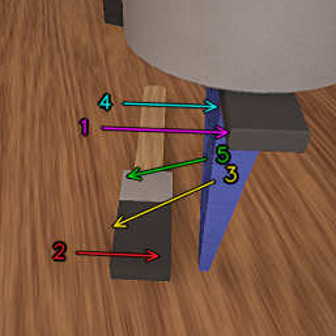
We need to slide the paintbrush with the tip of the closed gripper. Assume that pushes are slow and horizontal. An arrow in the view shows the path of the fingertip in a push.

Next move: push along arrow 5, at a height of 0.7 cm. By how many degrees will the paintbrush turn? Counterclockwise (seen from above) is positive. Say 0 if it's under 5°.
0
